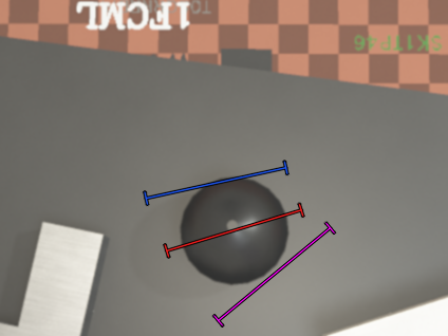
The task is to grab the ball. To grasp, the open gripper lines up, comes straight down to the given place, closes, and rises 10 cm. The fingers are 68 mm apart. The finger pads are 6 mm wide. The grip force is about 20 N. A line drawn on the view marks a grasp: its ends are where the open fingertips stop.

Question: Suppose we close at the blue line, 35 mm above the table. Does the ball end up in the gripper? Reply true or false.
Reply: false
